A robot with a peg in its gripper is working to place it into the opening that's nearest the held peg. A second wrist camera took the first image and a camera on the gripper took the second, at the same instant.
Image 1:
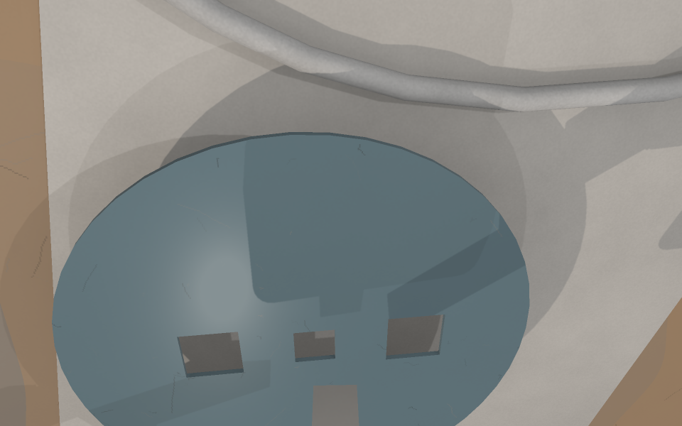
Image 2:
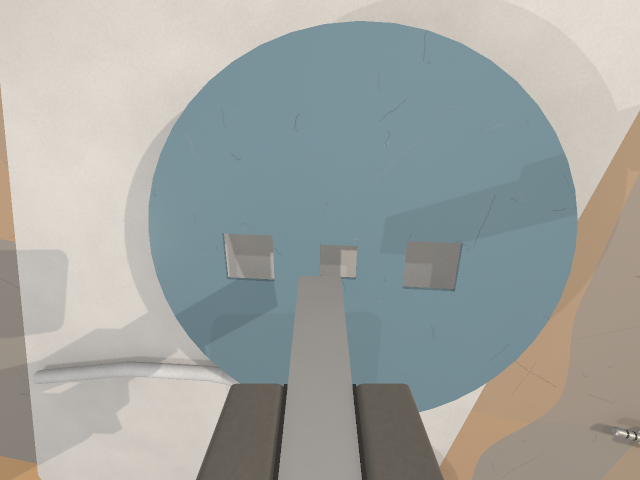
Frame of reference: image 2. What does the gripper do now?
Tilt the peg's tail end 6.3 degrees left and 4.1 degrees closer to the camera, pivoting on its leading end. Shift the peg 0.4 cm right and 0.1 cm closer to the camera. Then push it straight in.
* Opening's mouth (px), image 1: [314, 346]
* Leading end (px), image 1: [335, 400]
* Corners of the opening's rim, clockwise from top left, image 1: [293, 333], [335, 329], [335, 358], [295, 362]
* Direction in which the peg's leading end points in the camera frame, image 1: [-0.01, -0.47, 0.88]
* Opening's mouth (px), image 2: [338, 262]
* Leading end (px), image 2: [320, 293]
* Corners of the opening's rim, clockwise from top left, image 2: [319, 244], [357, 246], [355, 279], [319, 277]
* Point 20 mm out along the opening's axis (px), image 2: [334, 292]
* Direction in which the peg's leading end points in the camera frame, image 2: [0.00, -0.44, 0.90]
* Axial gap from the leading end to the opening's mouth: 2.0 cm
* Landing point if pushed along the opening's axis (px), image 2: [326, 262]
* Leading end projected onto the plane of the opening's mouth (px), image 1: [328, 344]

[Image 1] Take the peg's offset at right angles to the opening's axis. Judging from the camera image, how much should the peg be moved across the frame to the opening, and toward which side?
4 mm toward the left

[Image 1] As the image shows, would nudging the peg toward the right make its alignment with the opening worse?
Yes
